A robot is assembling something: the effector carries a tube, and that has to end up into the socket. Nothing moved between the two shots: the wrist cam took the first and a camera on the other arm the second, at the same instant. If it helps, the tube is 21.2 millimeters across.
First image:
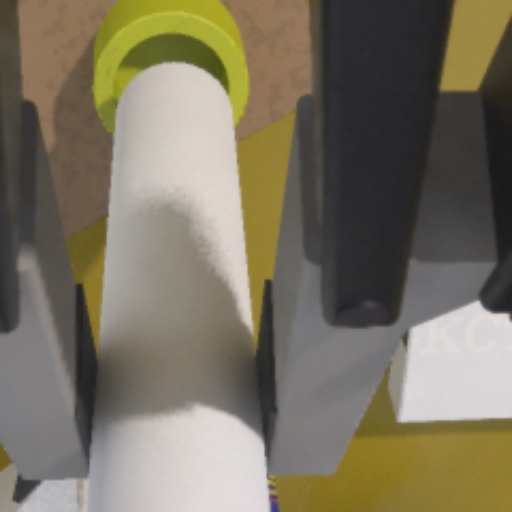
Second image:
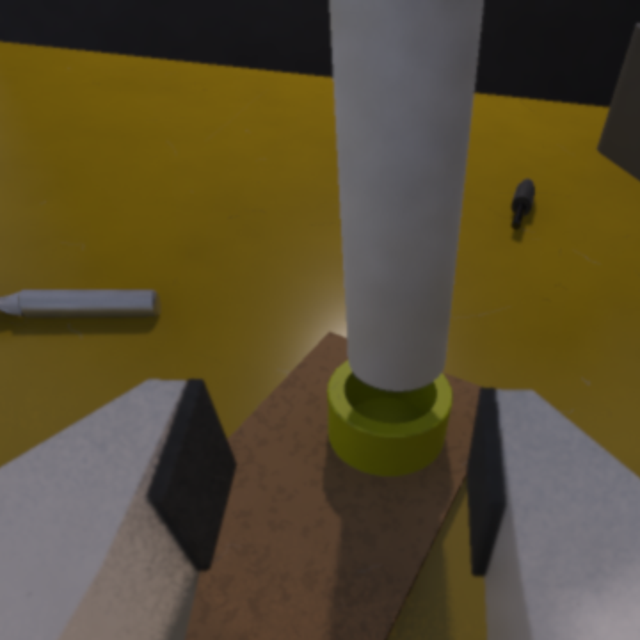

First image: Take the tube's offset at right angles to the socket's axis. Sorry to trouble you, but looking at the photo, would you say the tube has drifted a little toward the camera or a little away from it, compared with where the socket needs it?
away

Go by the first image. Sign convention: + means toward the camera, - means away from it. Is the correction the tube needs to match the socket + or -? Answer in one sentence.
The correction is +.

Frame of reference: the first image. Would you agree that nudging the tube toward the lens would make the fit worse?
No

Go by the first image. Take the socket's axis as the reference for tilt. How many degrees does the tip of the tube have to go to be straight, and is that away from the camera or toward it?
3°, toward the camera

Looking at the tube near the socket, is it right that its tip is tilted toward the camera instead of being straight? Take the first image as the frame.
No

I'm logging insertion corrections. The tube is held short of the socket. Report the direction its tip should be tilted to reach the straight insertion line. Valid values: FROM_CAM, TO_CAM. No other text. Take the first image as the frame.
TO_CAM

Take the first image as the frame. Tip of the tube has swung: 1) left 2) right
2

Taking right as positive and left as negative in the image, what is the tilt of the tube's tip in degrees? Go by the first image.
2°
